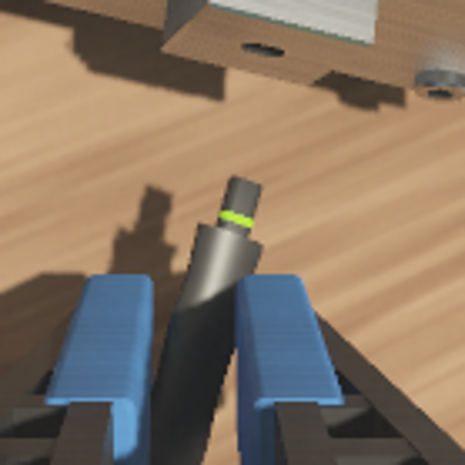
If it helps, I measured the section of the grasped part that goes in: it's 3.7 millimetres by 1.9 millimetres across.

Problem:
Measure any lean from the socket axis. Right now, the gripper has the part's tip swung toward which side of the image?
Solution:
Right
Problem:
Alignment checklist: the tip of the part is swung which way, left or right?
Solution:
right
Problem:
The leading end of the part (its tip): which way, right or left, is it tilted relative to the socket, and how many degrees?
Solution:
Right, 8.9°
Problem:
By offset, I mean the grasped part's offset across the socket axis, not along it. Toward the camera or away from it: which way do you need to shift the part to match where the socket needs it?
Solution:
Toward
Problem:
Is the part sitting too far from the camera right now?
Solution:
Yes
